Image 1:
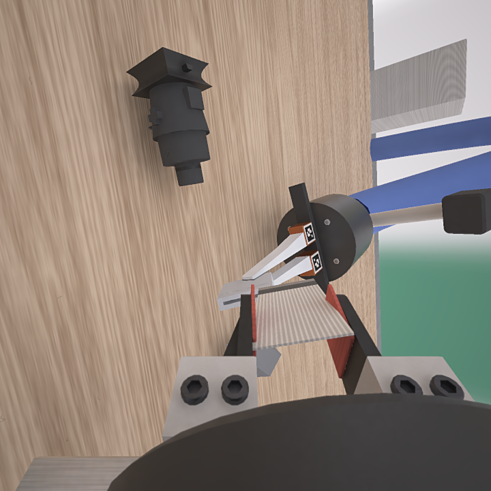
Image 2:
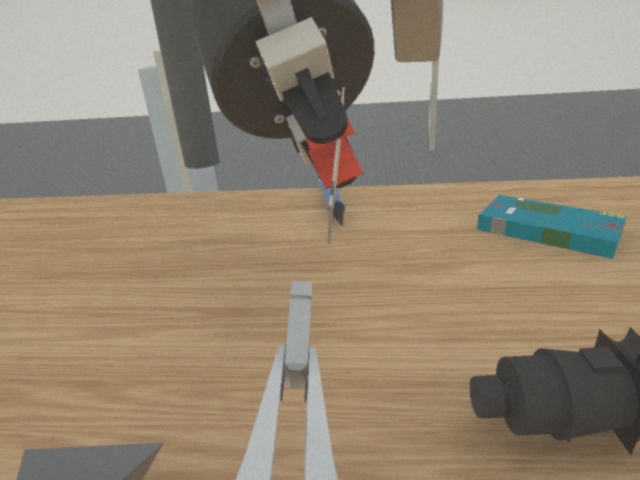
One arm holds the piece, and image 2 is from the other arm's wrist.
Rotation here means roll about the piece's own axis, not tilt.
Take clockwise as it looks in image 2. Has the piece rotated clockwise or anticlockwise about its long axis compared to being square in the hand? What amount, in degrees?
12° clockwise
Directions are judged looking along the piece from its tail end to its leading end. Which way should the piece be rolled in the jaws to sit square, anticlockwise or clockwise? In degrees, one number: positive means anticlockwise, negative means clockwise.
-12
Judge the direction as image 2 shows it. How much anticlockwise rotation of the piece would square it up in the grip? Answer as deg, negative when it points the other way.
12
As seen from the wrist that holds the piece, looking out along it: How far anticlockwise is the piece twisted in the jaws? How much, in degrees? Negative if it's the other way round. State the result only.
12
